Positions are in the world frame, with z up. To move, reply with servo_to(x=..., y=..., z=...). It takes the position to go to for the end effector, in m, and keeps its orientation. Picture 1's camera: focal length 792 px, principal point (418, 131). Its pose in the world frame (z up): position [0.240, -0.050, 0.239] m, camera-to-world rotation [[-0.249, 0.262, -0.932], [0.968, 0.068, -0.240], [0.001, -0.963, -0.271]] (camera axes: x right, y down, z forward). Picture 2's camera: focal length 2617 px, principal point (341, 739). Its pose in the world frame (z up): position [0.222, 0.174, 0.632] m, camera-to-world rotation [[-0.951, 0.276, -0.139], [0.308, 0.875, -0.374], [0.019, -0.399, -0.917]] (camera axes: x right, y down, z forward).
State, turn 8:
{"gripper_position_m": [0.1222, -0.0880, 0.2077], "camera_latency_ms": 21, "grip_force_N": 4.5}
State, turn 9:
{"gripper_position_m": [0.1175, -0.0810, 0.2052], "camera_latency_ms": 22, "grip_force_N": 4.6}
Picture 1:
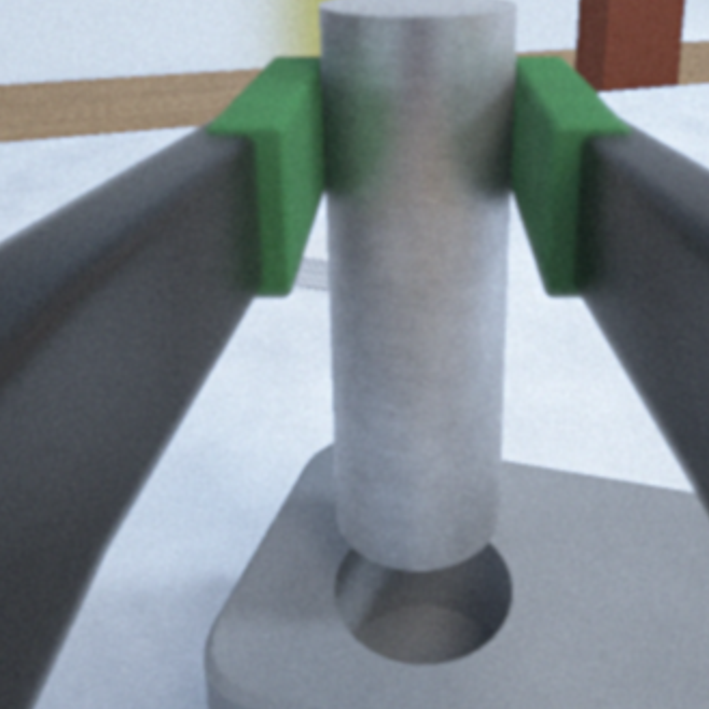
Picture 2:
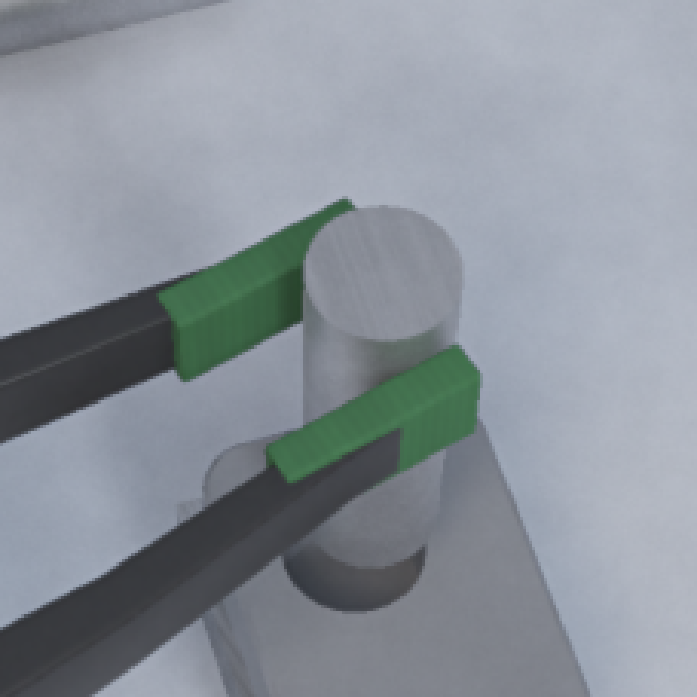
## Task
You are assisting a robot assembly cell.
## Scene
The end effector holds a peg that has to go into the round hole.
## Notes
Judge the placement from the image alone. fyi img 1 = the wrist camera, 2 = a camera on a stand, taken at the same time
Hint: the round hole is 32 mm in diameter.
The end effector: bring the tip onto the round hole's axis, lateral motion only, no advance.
servo_to(x=0.1215, y=-0.0789, z=0.2052)
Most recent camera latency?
22 ms
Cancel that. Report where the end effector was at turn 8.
[0.1222, -0.0880, 0.2077]
